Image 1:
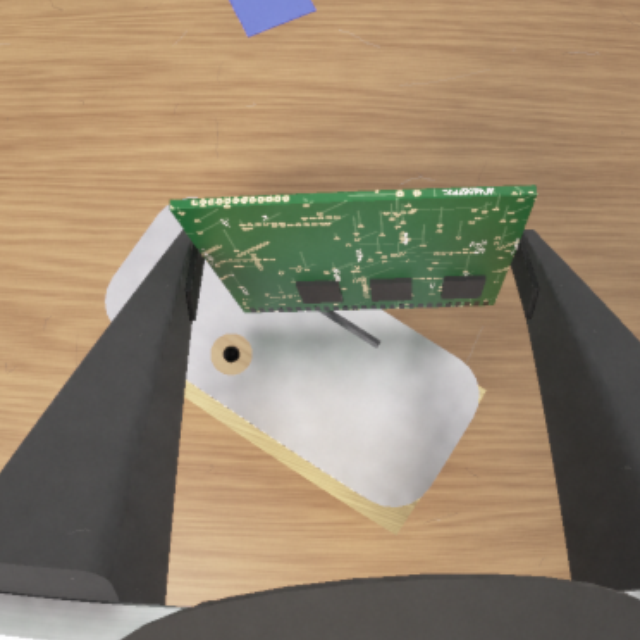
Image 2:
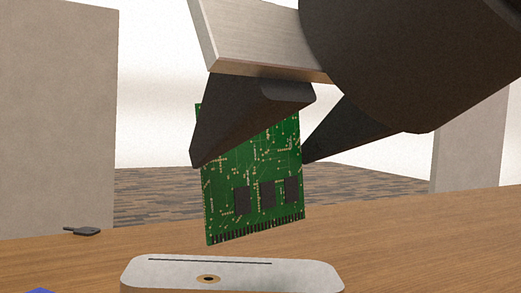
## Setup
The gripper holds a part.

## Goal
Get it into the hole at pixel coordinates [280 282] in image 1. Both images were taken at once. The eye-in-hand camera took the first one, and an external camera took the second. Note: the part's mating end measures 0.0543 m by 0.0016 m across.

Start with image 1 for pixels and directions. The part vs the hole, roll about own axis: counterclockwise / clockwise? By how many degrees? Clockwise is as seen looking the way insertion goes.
33° counterclockwise

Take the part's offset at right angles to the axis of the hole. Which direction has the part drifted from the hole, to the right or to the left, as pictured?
It has drifted to the right.

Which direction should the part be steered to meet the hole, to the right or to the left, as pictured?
It should be steered to the left.

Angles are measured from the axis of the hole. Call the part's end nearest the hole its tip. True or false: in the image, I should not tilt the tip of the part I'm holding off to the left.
False

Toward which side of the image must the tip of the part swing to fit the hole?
Left

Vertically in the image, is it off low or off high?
Low

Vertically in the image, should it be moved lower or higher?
Higher

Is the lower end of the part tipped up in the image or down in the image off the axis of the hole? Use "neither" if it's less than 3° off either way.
Down

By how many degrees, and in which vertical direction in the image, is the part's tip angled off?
4° down
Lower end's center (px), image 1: (368, 306)
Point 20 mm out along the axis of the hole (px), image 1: (277, 259)
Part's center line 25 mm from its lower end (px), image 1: (362, 270)
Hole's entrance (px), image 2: (210, 261)
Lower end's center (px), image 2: (259, 231)
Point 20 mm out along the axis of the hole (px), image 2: (213, 217)
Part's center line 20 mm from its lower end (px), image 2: (256, 187)
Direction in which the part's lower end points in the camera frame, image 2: [0.07, 0.99, 0.11]
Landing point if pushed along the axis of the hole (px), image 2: (257, 260)
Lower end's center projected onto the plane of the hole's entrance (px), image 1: (364, 318)
